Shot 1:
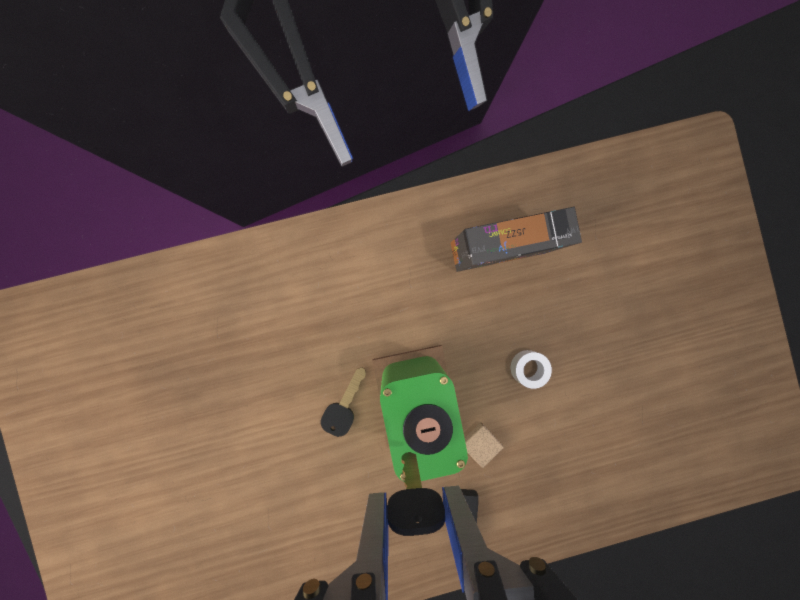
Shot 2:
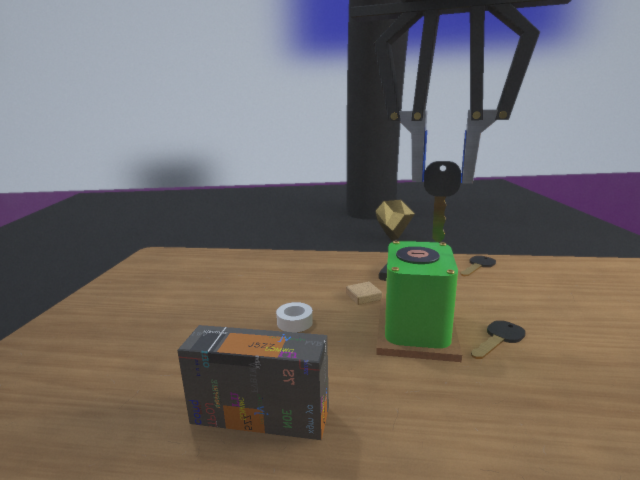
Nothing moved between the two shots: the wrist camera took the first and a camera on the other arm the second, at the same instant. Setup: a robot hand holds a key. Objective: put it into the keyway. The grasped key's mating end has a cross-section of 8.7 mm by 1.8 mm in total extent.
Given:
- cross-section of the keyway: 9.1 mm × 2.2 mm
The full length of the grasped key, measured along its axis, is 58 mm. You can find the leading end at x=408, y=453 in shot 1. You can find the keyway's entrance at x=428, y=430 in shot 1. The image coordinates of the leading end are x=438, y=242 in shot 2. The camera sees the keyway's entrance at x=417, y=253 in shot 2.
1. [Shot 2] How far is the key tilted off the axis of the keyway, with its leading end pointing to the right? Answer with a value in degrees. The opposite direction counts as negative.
1
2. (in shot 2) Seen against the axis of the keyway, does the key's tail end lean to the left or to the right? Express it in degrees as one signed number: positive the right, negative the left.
-1
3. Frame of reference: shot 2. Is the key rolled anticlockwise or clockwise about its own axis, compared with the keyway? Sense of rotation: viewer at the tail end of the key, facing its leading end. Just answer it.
clockwise
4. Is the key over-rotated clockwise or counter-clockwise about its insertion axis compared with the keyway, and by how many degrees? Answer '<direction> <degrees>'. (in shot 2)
clockwise 7
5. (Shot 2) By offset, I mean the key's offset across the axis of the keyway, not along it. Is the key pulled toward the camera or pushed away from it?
pushed
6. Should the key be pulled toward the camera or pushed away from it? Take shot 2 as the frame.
pulled
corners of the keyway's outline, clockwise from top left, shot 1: x=420, y=429, x=435, y=426, x=435, y=430, x=421, y=433
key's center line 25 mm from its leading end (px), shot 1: x=411, y=479
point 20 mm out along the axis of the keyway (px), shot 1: x=432, y=446
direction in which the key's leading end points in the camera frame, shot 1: [-0.04, -0.01, 1.00]
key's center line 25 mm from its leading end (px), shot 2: x=440, y=208
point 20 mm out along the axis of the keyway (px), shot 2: x=419, y=226
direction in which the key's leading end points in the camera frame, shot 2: [0.03, 0.95, 0.32]
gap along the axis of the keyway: 6.5 mm
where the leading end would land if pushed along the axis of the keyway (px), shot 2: x=437, y=250
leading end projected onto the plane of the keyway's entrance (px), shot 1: x=407, y=448
